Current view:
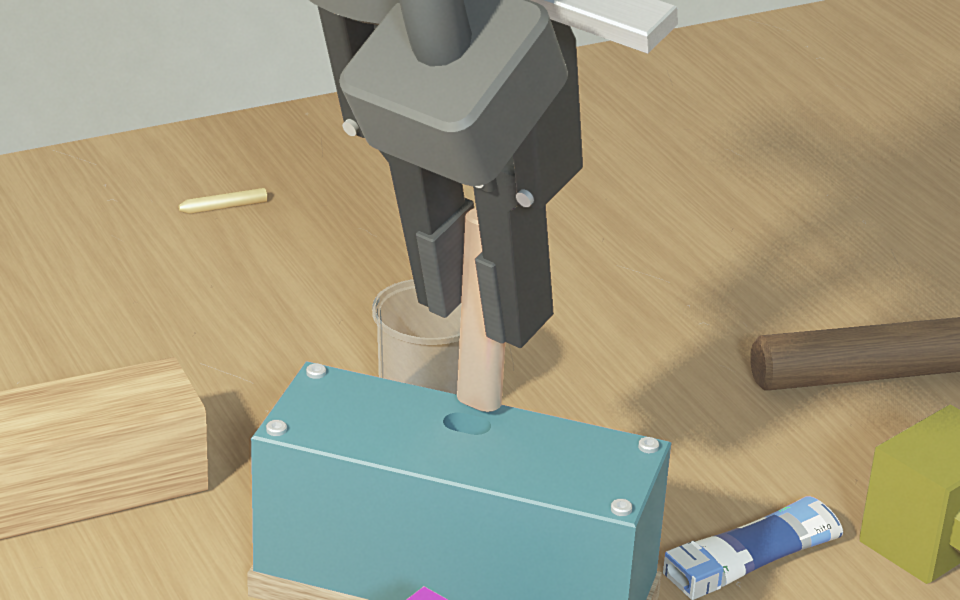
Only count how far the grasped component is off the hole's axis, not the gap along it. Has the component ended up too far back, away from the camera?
Yes
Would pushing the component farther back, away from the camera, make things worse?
Yes
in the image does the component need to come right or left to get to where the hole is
left
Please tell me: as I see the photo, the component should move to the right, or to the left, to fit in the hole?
To the left
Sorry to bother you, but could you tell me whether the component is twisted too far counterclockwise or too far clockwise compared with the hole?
Clockwise
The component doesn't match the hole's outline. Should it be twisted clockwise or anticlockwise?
anticlockwise
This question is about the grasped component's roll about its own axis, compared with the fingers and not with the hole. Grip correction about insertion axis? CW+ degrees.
+4°
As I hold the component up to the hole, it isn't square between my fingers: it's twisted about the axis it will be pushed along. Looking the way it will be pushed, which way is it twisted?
Counterclockwise
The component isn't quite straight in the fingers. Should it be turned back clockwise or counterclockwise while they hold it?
It should be turned back clockwise, 4 degrees.
